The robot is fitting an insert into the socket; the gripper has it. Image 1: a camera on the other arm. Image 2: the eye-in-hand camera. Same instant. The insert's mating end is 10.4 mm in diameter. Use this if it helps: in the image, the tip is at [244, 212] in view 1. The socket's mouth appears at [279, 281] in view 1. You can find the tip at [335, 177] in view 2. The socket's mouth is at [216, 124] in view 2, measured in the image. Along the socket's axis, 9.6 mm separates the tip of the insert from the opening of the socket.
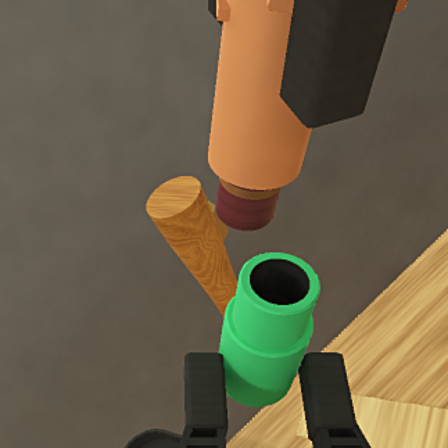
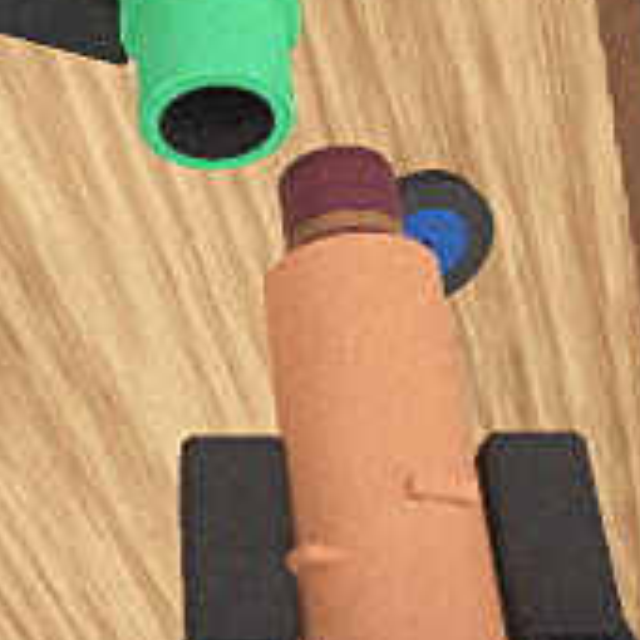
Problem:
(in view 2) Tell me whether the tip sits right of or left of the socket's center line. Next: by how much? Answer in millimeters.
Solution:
Right, 10.3 mm

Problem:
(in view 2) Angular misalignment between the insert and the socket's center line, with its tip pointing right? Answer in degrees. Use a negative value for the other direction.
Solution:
-2

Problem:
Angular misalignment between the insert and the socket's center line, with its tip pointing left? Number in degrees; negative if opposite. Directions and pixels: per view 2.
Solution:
2

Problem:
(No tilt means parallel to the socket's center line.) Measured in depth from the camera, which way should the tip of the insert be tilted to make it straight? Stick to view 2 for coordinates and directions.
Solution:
Away from the camera

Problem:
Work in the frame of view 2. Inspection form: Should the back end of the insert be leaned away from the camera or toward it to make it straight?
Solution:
The back end should be leaned 3° toward the camera.

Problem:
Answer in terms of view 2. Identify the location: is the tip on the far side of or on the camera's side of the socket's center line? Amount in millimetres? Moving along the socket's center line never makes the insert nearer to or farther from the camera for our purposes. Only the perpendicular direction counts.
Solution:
Camera's side, 2.4 mm

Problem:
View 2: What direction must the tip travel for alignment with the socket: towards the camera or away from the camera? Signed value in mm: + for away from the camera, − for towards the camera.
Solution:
2.4
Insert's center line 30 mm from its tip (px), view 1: [278, 36]
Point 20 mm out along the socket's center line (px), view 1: [302, 197]
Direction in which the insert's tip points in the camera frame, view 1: [-0.03, 0.60, 0.80]
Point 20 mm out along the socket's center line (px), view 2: [227, 300]
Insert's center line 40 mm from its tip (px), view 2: [397, 609]
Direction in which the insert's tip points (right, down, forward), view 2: [-0.06, -0.88, 0.48]
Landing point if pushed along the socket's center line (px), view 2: [325, 95]
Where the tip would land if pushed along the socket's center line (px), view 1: [237, 249]
